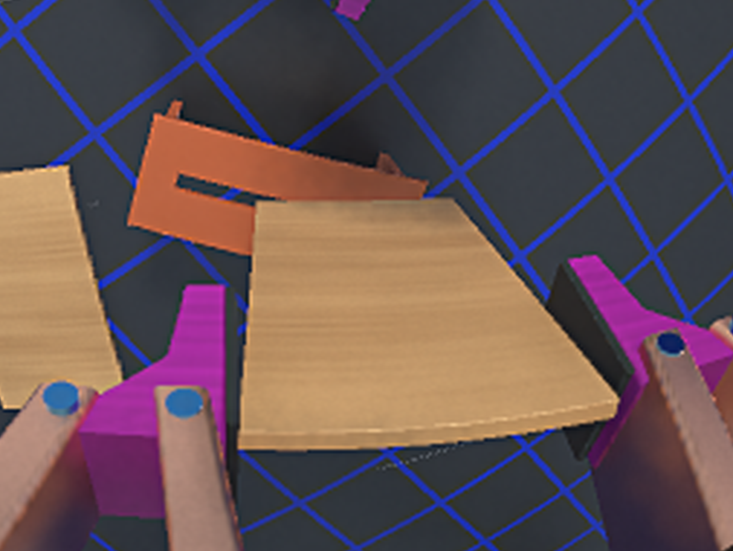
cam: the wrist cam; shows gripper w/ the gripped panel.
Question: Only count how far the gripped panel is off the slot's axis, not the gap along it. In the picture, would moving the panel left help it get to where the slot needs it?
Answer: Yes
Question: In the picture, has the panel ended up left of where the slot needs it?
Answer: No
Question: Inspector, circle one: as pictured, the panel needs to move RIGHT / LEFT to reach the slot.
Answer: Left
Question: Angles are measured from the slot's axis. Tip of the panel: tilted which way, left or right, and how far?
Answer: 1.6° to the right
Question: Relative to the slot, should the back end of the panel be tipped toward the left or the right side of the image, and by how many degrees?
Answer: Toward the right side, 1.6 degrees
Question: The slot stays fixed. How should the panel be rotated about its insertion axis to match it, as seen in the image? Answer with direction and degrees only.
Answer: clockwise 14.9 degrees
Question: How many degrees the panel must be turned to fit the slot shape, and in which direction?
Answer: 14.9° clockwise
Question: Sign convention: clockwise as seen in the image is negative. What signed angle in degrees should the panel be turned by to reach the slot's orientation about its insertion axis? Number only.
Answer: -14.9
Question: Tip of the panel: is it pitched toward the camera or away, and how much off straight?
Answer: Away, 2.5°
